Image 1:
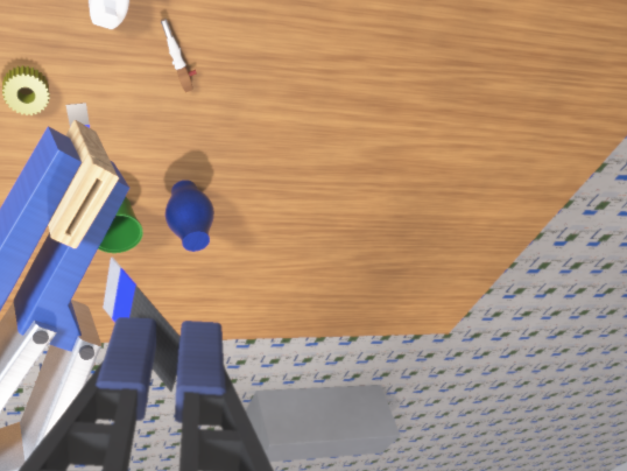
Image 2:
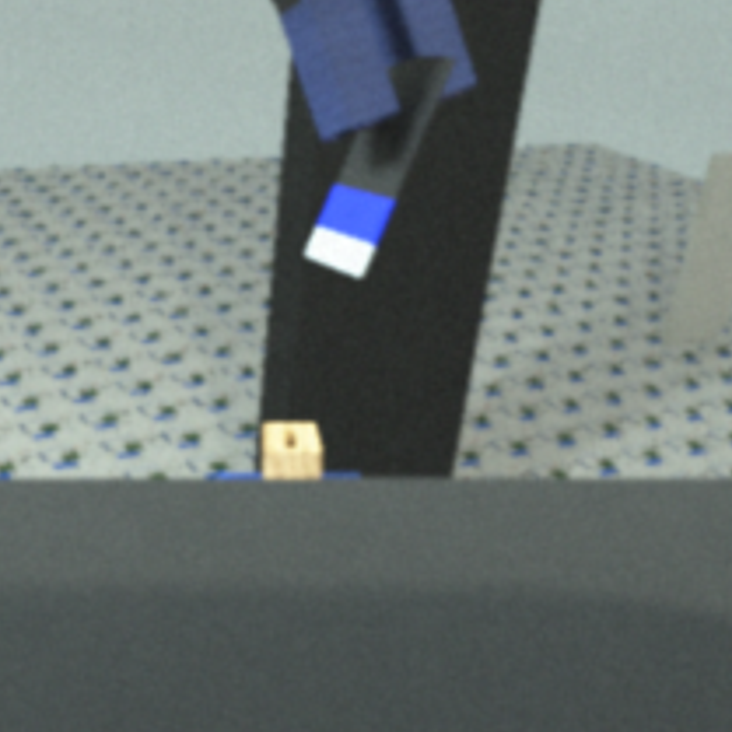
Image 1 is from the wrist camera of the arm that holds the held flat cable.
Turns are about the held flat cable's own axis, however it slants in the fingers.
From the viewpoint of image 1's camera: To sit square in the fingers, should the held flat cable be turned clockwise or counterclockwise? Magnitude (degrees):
12.6 degrees counterclockwise

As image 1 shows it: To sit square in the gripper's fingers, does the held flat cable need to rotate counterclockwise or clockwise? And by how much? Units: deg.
12.6 degrees counterclockwise

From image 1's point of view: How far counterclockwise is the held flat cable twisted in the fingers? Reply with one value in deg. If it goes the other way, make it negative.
-12.6

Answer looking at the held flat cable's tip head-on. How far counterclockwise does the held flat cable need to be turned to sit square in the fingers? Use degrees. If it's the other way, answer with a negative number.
-12.6
